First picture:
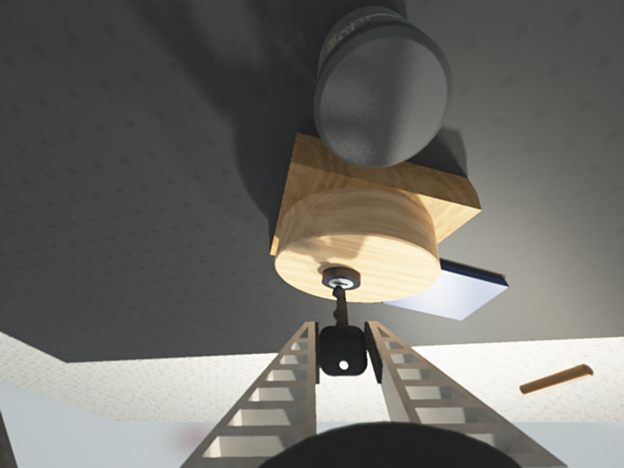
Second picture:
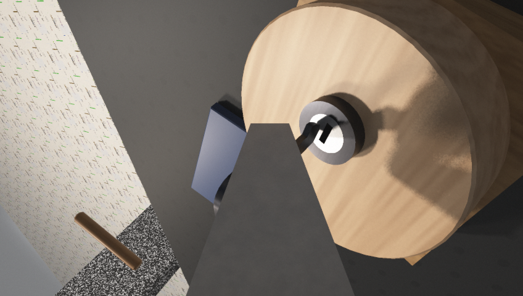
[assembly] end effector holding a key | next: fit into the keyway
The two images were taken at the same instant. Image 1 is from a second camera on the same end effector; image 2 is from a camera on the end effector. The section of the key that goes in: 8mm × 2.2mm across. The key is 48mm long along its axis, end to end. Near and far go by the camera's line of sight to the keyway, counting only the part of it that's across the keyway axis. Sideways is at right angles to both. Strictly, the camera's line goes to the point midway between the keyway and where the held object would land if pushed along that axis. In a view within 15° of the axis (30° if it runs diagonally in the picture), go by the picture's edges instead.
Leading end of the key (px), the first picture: (338, 286)
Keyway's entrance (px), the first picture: (340, 283)
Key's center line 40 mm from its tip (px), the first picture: (343, 357)
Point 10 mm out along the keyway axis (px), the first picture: (339, 300)
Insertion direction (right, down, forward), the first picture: [0.11, -0.85, 0.52]
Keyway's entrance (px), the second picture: (325, 133)
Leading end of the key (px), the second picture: (316, 126)
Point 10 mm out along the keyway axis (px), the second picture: (306, 146)
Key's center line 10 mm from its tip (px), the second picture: (300, 142)
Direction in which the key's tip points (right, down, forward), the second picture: [0.61, -0.56, 0.56]
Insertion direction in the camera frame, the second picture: [0.70, -0.41, 0.58]
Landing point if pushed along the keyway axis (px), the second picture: (317, 125)
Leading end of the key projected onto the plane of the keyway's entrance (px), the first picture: (338, 285)

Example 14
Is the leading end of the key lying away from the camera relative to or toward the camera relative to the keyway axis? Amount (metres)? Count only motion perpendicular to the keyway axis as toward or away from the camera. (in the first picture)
Away, 0.004 m

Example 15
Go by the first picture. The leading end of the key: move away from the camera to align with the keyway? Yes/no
No

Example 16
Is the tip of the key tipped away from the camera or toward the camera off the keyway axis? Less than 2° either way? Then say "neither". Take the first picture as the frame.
Away

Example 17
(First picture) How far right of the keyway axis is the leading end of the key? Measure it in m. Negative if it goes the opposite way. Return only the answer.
-0.002

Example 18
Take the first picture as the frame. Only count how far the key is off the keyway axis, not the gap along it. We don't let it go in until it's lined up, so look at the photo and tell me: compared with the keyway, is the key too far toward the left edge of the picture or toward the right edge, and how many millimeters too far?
Toward the left edge, 2 mm

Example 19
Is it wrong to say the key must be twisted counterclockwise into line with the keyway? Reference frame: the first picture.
Yes

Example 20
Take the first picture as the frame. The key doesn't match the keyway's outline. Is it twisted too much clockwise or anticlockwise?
anticlockwise
